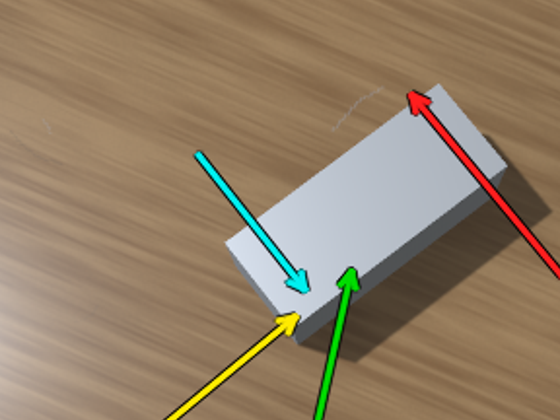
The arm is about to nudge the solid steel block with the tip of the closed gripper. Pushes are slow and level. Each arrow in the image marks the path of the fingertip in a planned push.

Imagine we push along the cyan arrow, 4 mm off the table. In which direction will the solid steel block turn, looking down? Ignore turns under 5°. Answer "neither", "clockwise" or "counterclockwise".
counterclockwise

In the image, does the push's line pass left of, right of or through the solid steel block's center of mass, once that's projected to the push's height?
Left of it

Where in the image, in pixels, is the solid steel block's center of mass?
[365, 218]

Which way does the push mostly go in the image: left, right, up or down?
down
